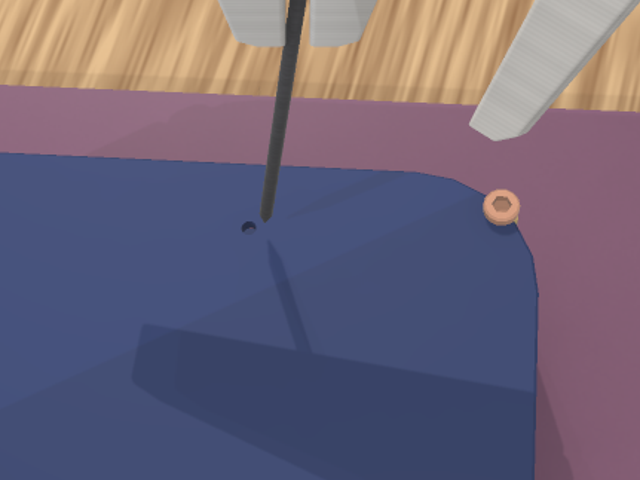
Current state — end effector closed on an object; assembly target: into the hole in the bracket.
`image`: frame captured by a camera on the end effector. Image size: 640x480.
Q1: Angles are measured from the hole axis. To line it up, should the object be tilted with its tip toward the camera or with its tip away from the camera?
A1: Tilt it 2° with its tip toward the camera.

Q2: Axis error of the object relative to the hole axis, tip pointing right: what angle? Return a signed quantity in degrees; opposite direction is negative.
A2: -8
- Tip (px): (264, 222)
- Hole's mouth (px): (248, 228)
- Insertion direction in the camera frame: [0.07, 0.44, 0.90]
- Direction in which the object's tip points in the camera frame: [-0.08, 0.43, 0.90]
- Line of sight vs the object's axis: 26°
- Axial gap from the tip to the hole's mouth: 1.7 mm
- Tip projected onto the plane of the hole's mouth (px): (265, 227)
